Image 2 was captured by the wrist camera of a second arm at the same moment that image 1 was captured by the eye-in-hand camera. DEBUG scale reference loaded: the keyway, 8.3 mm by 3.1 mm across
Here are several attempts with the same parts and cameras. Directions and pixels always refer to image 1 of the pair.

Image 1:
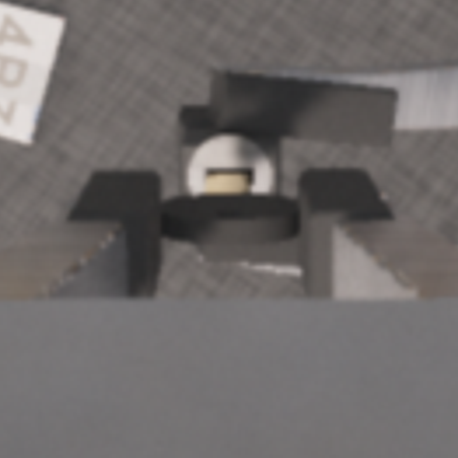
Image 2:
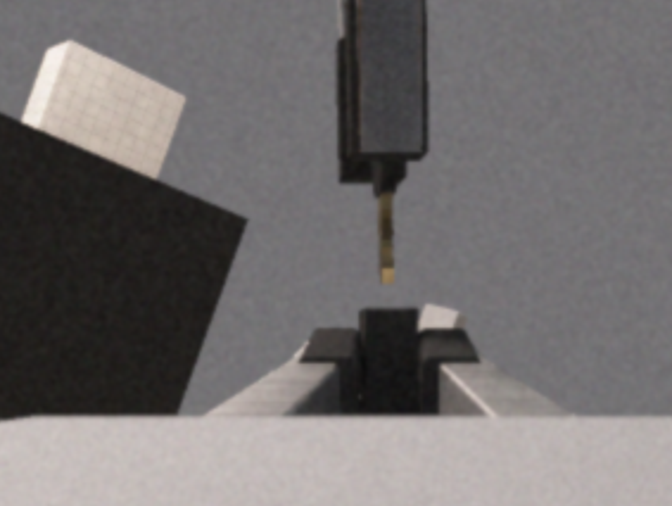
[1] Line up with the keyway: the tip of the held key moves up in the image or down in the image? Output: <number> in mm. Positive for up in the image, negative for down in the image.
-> 0

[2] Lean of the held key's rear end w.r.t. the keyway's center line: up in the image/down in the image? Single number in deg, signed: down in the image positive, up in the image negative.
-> 0

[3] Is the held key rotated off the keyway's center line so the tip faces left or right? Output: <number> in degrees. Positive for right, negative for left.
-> 0
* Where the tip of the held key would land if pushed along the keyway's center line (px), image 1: (229,176)
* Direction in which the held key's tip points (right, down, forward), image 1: [0.01, -0.22, 0.97]

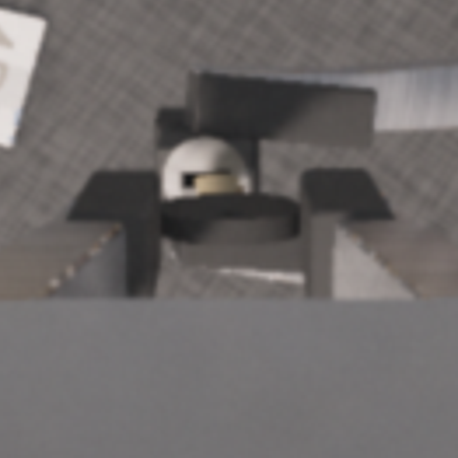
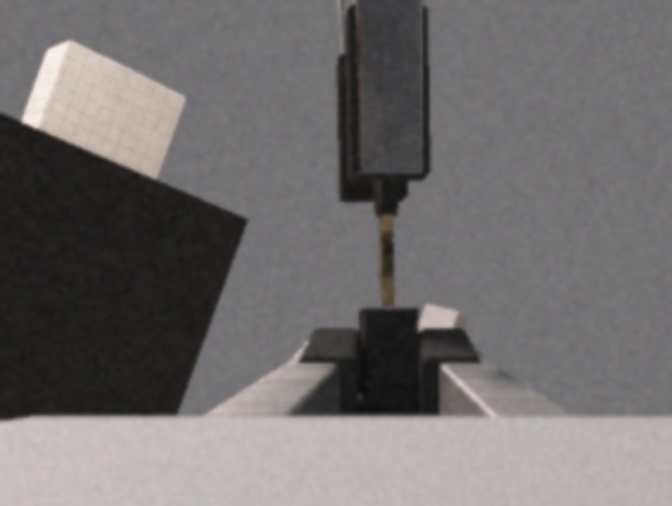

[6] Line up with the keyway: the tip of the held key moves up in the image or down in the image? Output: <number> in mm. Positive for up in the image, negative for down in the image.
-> 0

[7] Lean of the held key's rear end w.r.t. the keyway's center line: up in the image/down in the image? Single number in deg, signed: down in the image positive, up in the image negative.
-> 0

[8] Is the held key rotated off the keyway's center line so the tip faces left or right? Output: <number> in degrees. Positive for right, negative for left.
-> -4
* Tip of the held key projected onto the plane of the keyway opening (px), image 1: (218,181)
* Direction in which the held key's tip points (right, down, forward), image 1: [-0.05, -0.22, 0.97]

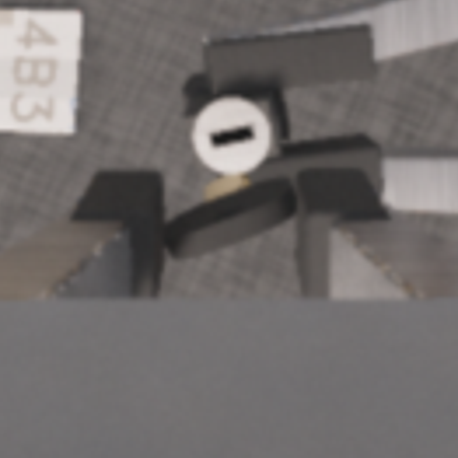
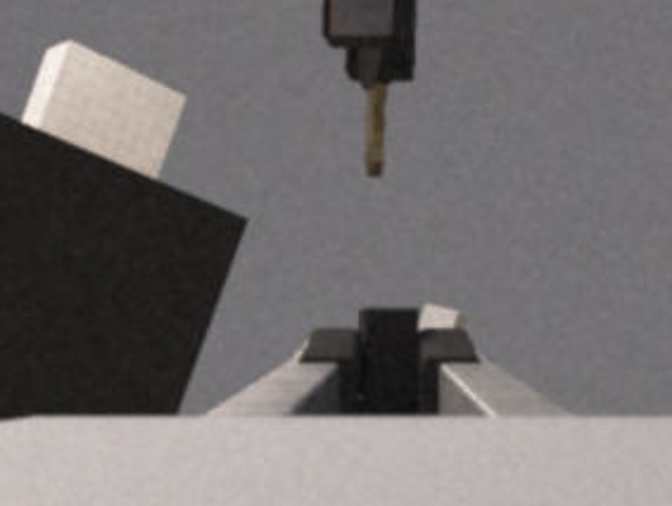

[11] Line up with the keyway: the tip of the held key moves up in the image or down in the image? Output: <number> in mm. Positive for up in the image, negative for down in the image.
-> 2

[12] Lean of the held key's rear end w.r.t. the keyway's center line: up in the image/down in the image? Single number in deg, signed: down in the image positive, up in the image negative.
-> -3

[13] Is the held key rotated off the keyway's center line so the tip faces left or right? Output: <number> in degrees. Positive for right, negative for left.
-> -2
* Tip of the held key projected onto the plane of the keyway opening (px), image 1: (235,147)
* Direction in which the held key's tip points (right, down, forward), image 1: [0.01, -0.22, 0.97]
